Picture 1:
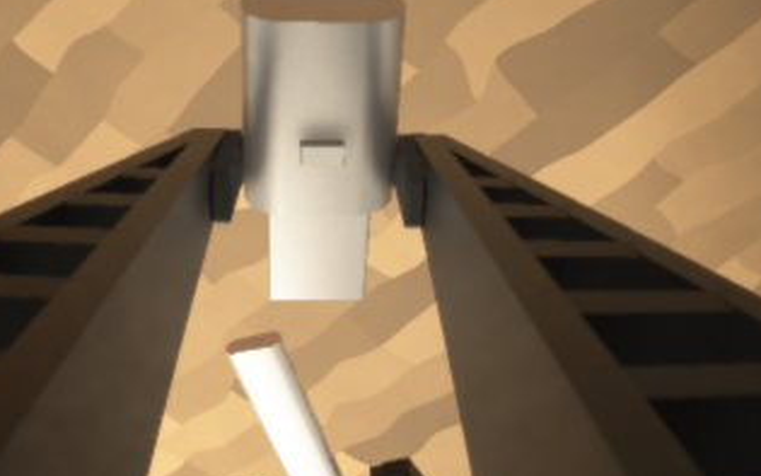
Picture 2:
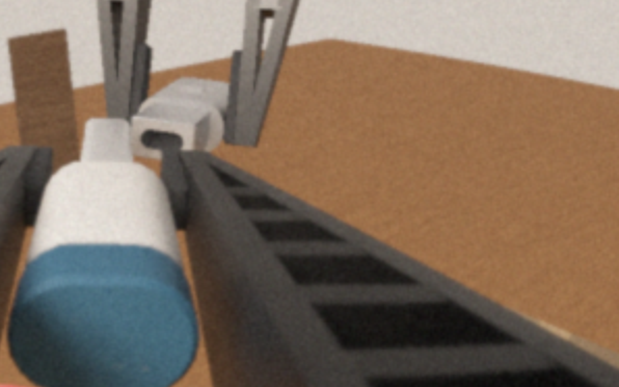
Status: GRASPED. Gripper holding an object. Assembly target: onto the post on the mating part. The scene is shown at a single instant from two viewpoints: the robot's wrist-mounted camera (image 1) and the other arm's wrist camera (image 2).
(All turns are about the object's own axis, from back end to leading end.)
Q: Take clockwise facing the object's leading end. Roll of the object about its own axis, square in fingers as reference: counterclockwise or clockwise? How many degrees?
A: Clockwise, 3°

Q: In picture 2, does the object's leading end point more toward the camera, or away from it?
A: Toward

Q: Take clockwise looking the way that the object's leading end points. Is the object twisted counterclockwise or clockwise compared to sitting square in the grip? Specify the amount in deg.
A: Counterclockwise, 3°
